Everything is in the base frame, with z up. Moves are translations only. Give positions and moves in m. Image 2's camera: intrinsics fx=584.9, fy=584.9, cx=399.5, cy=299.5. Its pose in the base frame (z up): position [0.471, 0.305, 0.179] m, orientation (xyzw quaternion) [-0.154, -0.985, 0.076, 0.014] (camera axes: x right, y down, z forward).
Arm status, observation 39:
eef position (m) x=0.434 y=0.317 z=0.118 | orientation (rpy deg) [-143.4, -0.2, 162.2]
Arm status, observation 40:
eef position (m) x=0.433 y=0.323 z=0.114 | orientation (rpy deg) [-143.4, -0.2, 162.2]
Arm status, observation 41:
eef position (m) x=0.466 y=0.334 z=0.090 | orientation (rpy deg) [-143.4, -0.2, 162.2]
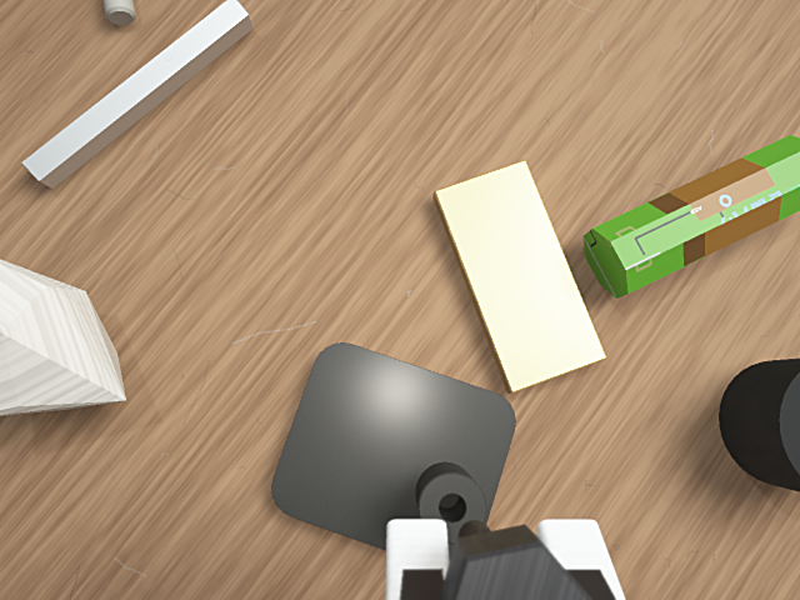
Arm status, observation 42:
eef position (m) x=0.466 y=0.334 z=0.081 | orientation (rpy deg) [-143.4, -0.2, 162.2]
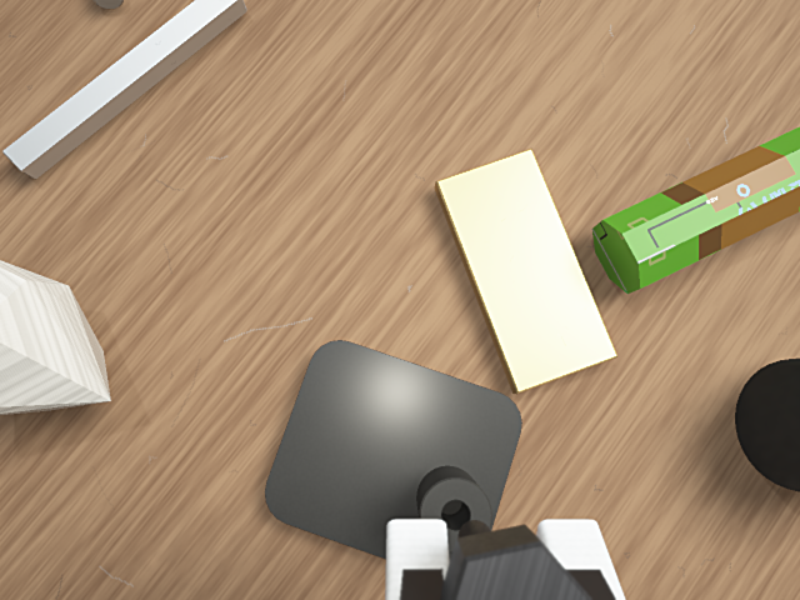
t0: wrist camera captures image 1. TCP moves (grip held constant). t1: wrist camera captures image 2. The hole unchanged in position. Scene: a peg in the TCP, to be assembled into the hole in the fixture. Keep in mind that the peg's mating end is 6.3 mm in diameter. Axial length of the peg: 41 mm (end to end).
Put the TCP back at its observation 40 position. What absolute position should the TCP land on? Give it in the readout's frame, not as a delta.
x=0.433 y=0.323 z=0.114
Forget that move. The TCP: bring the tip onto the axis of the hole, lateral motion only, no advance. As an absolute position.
x=0.467 y=0.337 z=0.081
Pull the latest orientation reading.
[-143.4, -0.2, 162.2]
